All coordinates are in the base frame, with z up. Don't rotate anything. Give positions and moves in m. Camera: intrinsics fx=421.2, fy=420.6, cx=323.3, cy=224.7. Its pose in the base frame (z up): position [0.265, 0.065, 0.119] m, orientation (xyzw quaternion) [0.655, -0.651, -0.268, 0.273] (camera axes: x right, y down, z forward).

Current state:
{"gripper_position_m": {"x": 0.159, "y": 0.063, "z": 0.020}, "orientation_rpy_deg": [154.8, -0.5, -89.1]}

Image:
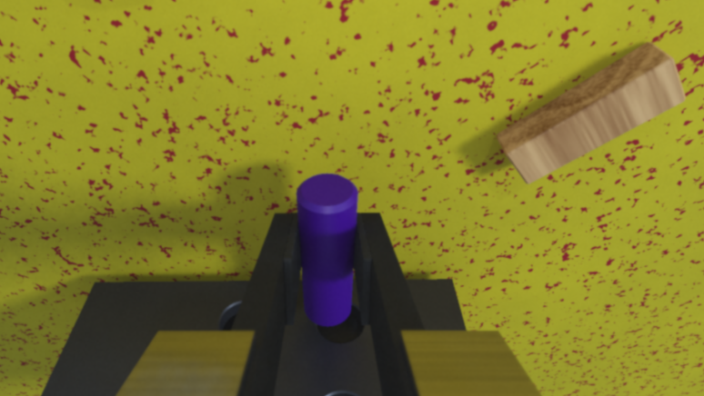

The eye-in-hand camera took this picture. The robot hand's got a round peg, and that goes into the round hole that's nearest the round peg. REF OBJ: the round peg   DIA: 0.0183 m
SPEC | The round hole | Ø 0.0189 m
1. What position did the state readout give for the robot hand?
{"x": 0.159, "y": 0.063, "z": 0.020}
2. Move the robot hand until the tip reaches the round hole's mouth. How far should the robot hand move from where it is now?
{"x": -0.006, "y": -0.005, "z": 0.002}
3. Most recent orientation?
[154.8, -0.5, -89.1]
